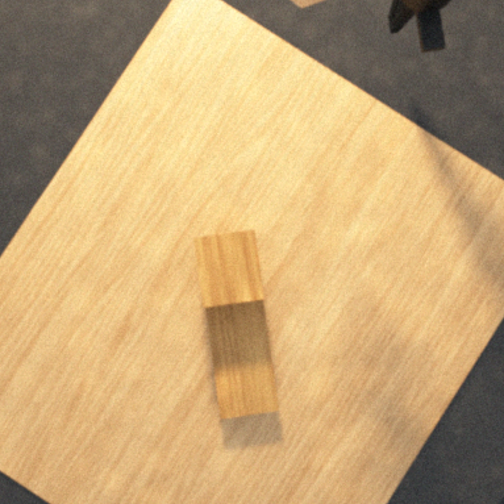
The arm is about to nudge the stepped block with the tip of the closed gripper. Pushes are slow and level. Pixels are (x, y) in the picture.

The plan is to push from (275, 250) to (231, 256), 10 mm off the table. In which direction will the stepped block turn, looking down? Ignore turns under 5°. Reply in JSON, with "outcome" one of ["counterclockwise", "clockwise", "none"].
{"outcome": "counterclockwise"}
